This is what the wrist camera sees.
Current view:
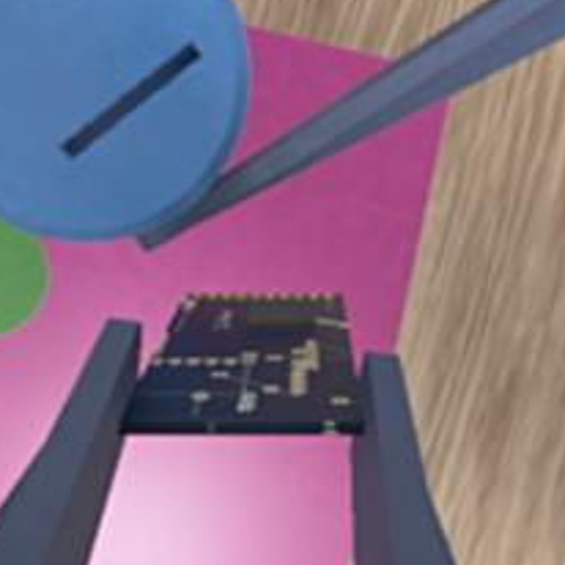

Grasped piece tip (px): [263, 299]
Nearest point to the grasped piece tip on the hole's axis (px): [130, 102]
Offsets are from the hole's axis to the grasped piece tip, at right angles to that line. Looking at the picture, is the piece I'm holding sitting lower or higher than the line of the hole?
lower
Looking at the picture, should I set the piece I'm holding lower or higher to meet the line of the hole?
higher
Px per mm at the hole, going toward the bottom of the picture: 7.5
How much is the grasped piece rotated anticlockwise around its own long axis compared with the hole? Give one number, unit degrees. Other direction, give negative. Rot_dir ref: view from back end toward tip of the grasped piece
-37
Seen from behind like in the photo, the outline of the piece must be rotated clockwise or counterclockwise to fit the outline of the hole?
counterclockwise
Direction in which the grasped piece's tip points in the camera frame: [0.05, -0.19, 0.98]
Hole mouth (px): [130, 101]
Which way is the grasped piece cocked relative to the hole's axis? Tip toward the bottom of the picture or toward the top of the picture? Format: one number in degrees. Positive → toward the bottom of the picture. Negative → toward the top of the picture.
+1
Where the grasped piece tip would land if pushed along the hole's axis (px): [263, 296]
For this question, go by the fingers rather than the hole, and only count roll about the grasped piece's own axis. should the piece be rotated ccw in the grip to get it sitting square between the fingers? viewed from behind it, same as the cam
no
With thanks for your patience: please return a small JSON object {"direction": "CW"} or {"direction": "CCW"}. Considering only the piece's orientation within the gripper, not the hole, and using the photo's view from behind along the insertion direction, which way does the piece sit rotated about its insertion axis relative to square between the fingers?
{"direction": "CCW"}
